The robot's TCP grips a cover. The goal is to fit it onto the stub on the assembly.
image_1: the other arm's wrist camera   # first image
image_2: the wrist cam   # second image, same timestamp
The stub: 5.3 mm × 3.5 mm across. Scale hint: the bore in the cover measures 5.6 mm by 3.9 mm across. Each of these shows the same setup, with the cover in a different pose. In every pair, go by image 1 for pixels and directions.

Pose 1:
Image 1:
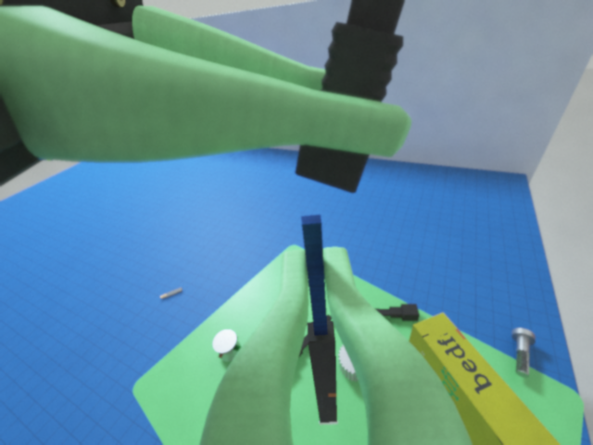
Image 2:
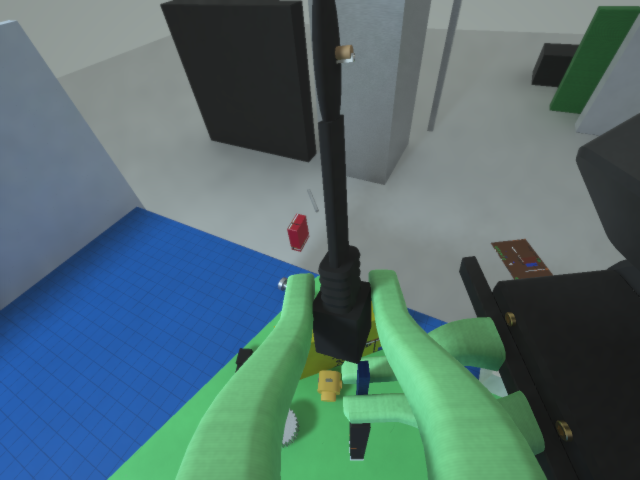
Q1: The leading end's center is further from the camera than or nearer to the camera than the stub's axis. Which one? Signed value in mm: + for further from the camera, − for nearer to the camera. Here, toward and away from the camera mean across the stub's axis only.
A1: 6.1
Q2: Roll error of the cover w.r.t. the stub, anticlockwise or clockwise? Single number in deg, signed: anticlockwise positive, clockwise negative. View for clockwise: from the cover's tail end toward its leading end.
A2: -21
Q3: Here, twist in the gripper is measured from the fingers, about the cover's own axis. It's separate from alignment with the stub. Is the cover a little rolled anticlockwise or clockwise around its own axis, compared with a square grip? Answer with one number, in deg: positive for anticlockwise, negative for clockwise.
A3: -21
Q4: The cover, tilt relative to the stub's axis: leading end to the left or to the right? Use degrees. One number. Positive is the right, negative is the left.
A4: -15
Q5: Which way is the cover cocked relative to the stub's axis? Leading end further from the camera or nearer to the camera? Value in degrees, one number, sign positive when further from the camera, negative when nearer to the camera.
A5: -2
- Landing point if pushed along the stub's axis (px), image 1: (331, 204)

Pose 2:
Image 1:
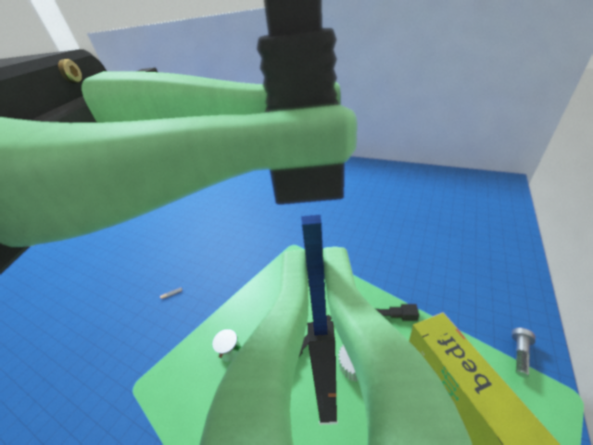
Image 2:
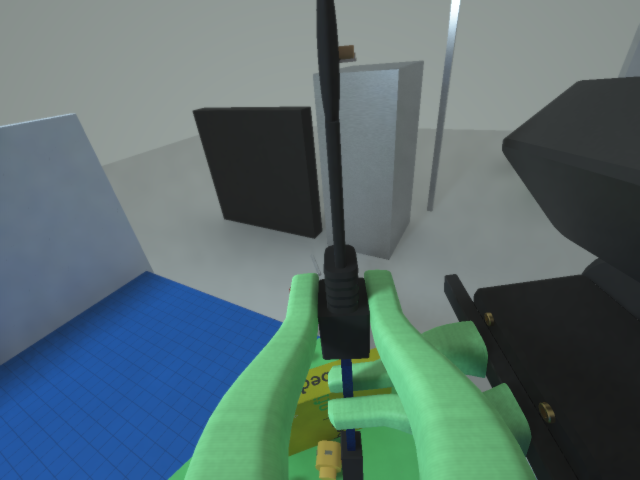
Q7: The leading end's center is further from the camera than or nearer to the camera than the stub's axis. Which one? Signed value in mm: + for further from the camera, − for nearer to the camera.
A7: 0.0
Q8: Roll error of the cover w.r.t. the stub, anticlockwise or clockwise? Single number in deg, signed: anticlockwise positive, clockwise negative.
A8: 0
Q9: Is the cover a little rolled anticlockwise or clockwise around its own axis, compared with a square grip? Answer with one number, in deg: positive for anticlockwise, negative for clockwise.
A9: 0
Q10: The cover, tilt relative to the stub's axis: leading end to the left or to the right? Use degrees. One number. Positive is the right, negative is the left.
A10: 0
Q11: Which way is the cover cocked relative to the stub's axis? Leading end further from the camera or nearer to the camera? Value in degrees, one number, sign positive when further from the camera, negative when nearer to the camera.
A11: 0
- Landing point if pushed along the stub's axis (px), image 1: (311, 219)
